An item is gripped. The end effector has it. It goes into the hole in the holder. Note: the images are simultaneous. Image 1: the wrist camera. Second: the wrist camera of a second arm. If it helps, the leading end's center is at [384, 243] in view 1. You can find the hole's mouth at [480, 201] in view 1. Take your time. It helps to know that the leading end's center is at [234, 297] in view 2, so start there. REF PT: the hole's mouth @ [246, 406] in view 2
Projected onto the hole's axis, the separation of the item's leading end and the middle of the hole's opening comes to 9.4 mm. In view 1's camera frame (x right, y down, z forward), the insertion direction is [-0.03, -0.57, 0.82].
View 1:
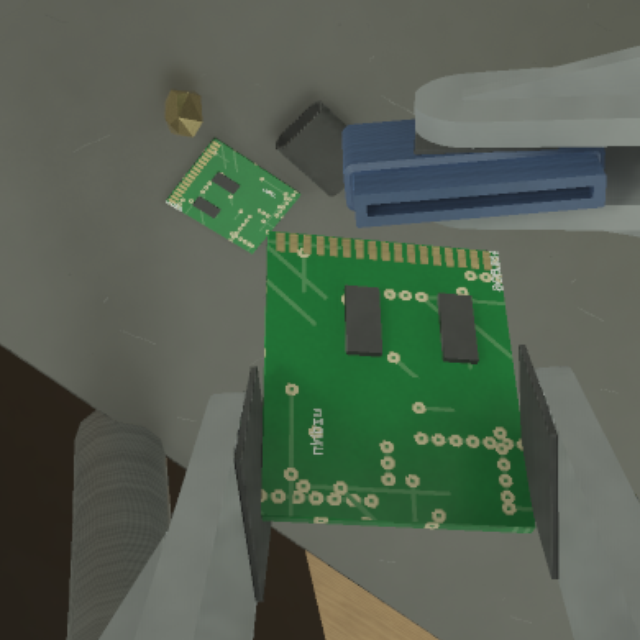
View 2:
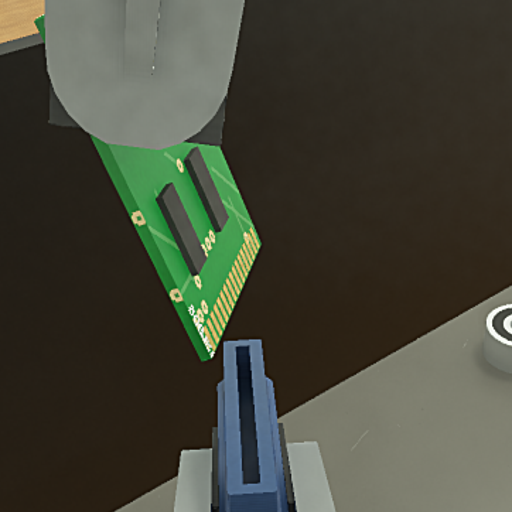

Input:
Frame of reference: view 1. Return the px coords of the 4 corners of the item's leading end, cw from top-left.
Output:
[268, 229], [497, 250], [495, 257], [267, 236]
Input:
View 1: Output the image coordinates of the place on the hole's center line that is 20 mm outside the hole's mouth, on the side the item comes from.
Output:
[496, 268]
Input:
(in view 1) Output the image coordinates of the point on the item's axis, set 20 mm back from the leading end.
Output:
[390, 351]
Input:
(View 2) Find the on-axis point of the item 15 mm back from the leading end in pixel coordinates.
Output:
[194, 208]
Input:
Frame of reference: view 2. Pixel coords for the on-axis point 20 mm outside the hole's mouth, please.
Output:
[237, 274]
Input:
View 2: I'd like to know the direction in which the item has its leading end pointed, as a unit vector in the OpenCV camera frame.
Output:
[0.38, 0.81, 0.45]
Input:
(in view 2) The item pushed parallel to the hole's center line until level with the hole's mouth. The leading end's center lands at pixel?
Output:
[238, 353]
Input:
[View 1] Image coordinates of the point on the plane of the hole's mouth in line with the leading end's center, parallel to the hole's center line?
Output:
[381, 213]
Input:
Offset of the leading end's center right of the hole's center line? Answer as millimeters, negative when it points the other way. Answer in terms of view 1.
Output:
-15.9
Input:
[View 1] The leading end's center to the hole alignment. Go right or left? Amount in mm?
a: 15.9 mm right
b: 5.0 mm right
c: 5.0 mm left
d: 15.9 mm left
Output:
a
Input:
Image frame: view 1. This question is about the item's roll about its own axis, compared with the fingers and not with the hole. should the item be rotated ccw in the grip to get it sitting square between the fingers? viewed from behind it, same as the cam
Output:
yes
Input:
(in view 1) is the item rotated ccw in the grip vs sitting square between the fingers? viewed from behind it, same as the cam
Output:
no
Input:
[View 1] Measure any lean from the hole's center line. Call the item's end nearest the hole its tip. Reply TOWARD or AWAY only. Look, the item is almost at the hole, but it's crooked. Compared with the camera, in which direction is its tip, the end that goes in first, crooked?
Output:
TOWARD
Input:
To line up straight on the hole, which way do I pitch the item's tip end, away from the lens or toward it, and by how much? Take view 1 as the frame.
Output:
Away from the lens, 18.8°
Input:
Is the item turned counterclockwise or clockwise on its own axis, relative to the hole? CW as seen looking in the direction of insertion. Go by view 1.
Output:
clockwise
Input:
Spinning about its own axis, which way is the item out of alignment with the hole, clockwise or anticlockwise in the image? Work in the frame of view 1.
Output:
It's out clockwise.
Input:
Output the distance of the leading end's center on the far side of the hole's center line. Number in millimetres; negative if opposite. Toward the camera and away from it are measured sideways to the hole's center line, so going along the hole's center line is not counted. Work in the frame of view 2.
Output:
15.9
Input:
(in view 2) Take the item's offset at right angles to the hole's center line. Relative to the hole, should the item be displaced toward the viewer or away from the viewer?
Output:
Toward the viewer
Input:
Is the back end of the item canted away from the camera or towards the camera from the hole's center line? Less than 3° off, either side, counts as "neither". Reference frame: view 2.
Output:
neither
